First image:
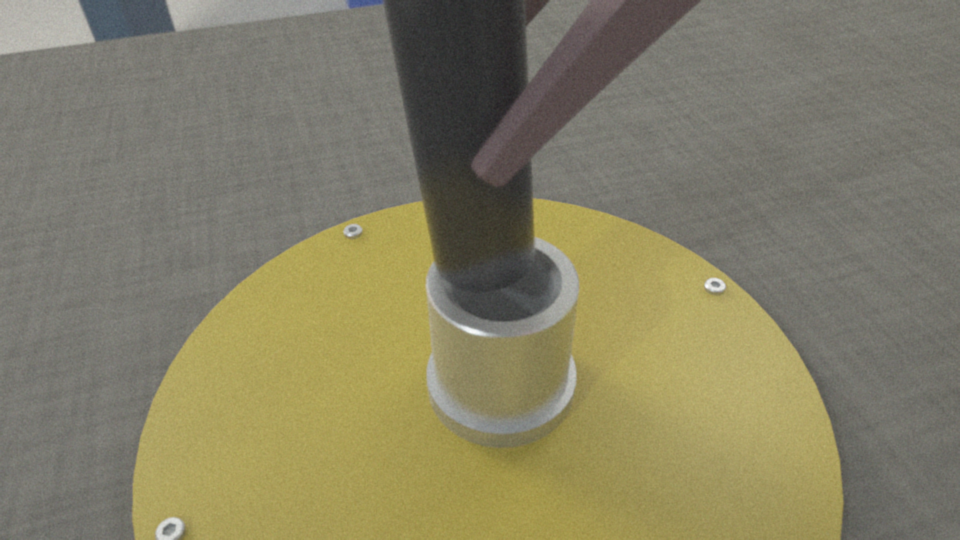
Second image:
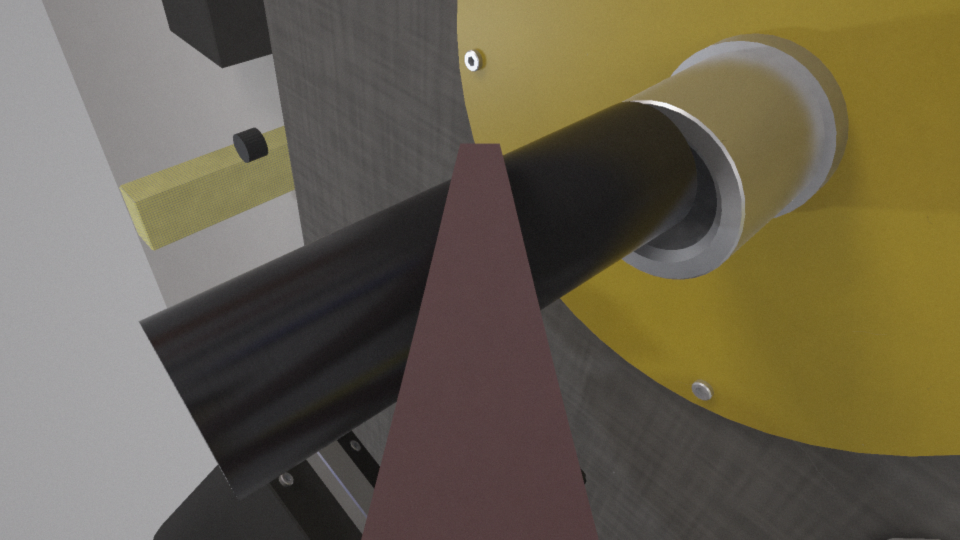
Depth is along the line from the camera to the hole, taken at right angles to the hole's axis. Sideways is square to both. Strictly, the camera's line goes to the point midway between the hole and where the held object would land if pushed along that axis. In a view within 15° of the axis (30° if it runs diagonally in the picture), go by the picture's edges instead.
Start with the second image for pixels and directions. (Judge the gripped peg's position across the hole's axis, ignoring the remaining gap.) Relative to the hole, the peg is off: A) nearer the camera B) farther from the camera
A

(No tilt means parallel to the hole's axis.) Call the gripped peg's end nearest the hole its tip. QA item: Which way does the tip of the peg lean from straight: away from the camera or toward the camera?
The tip leans 5° toward the camera.

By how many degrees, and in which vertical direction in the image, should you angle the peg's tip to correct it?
3° up

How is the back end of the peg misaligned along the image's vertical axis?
Tilted up

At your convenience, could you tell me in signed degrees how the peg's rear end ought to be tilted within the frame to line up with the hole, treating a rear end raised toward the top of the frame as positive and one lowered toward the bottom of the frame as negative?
-3°

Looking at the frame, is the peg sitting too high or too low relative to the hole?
Too high
